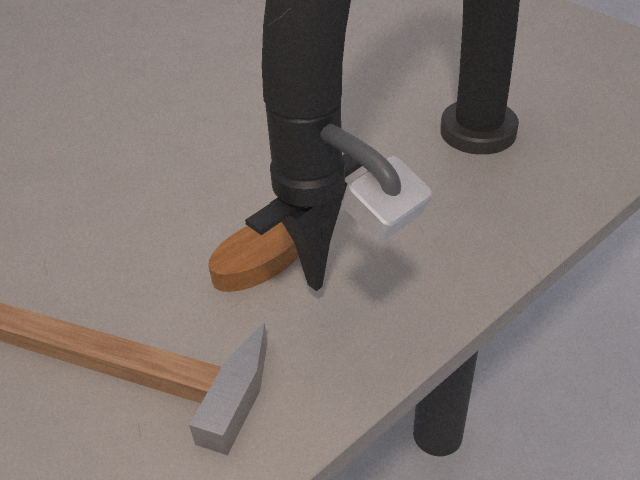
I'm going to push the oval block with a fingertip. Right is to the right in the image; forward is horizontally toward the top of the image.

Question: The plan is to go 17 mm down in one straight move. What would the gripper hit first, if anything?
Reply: Nothing
